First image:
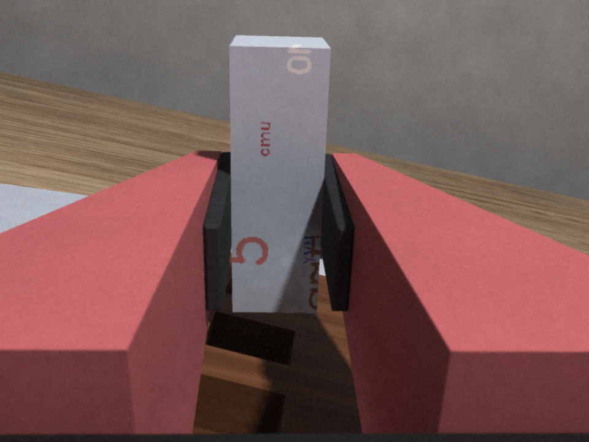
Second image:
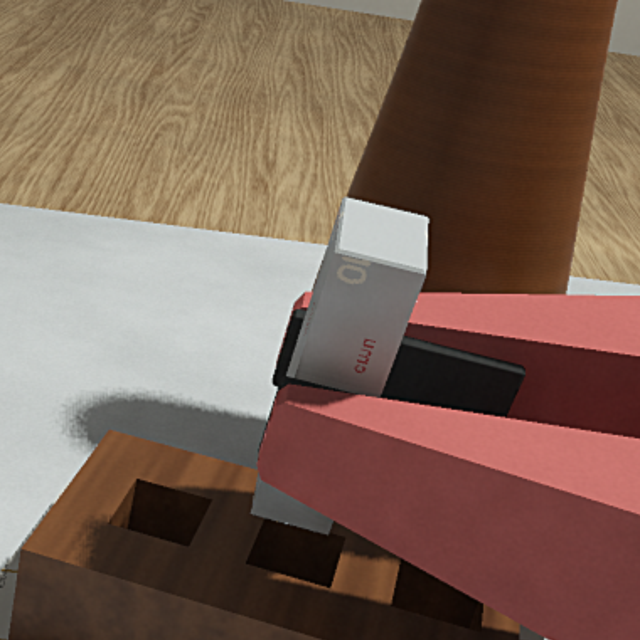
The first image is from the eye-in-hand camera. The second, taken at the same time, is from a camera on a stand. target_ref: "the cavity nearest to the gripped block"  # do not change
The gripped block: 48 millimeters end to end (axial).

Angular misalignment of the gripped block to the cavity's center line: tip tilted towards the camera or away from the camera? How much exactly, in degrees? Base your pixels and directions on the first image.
Away, 5 deg
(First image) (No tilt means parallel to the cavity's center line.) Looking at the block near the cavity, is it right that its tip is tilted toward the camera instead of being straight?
No
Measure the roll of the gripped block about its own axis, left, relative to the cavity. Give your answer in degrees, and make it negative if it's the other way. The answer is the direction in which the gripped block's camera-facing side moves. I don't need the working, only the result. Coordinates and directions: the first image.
-7
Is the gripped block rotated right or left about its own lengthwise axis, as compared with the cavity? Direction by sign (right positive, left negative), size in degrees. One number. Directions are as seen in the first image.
7
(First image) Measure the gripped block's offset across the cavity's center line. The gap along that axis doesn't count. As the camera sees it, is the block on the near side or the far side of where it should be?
the far side
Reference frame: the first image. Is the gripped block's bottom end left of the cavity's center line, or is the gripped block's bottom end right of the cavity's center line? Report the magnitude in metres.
Right, 0.0026 m
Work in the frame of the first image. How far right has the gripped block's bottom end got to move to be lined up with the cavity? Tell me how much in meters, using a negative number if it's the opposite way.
-0.0026
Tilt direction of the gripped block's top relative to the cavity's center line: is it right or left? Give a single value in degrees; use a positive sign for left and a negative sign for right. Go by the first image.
11
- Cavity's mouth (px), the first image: (250, 336)
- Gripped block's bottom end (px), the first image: (274, 297)
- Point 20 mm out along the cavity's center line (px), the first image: (273, 243)
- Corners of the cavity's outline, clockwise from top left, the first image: (216, 311), (295, 330), (289, 365), (201, 343)
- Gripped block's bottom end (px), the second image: (293, 494)
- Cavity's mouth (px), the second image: (296, 550)
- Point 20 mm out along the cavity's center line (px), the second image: (324, 438)
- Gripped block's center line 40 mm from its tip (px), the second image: (366, 281)
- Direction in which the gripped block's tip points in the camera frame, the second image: [-0.13, 0.77, 0.62]
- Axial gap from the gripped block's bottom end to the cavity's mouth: 0.0080 m
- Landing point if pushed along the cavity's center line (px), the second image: (282, 537)
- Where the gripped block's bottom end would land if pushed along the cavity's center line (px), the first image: (265, 333)
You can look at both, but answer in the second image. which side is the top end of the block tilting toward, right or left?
right
